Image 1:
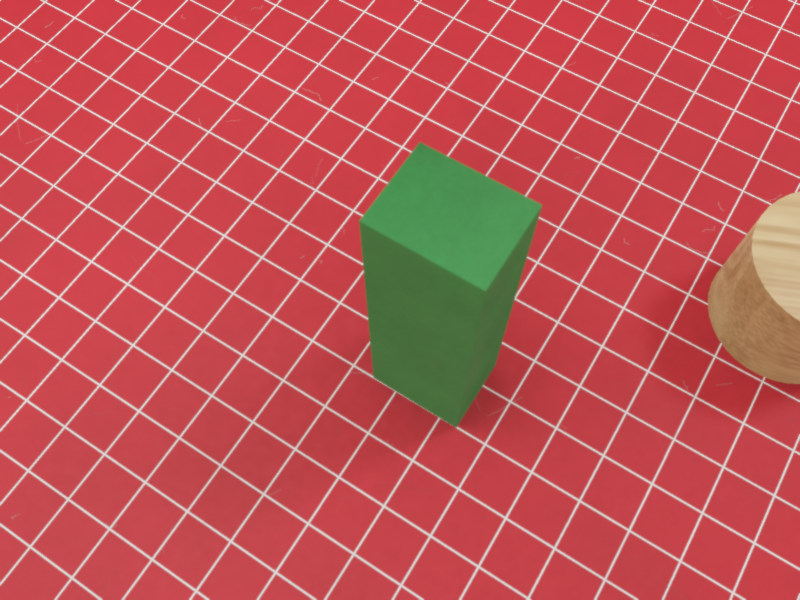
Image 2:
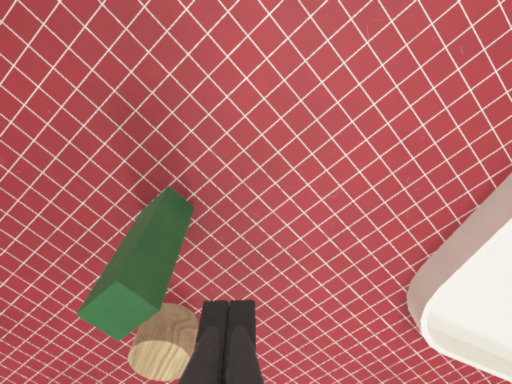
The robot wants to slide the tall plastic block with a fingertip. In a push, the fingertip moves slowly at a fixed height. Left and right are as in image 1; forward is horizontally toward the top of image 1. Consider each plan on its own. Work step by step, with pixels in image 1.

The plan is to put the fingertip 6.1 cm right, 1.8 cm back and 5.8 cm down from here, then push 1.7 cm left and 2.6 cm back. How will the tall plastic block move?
Center of mass: [441, 308]
Path: [506, 187] to [442, 279]
The push is 6.5 cm up, and the edge of the base is 1.2 cm past the center of mass.
Tipping takes table friction over about 0.2, and most tables have more.
Answer: It starts to tip over.

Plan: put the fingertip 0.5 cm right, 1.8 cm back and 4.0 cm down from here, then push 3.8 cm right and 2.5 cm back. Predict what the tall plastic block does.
Center of mass: [441, 308]
Path: [274, 147] to [440, 237]
The push is 8.2 cm up, and the edge of the base is 1.5 cm past the center of mass.
Tipping takes table friction over about 0.2, and most tables have more.
Answer: It starts to tip over.
